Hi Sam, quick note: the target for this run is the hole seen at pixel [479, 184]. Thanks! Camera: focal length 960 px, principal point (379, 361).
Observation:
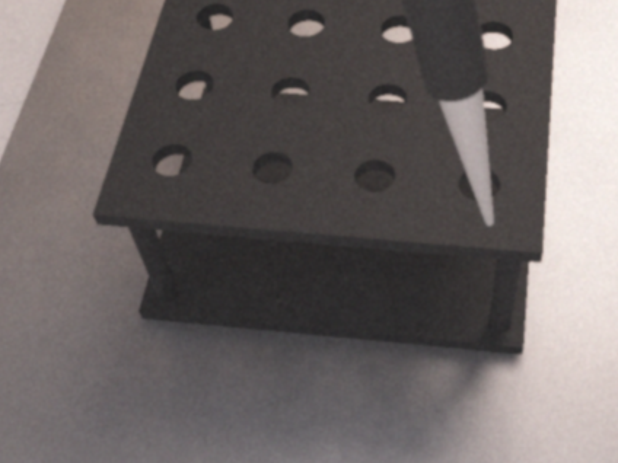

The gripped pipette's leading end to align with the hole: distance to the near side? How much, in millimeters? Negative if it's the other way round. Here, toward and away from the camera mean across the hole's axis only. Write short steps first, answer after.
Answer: Tip at (489, 222), hole at (479, 184)
Gap along the axis ≈ 3.8 mm
Pushed straight in, it lands at (488, 235)
Its miss has a component of 50.1 px to the near side
Scale that way ≈ 4.28 px/mm
Offset = 50.1 / 4.28 = 11.7 mm
Answer: -11.7
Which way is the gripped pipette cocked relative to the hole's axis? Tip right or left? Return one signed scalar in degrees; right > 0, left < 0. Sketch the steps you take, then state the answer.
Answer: Tip at (489, 222)
30 mm back along its center line: (462, 104)
If it were straight, that would be at (503, 102)
The difference has a component of 40.3 px left
At about 6.56 px/mm, that's 40.3 / 6.56 = 6.1 mm
Its top leans asin(6.1 / 30) = 12° that way, so its tip points right
Answer: 12
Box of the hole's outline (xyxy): [458, 167, 500, 200]
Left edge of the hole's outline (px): (458, 182)
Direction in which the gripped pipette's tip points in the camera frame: [0.24, 0.48, 0.84]
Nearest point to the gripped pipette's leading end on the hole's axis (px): (480, 170)
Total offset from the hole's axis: 12.0 mm
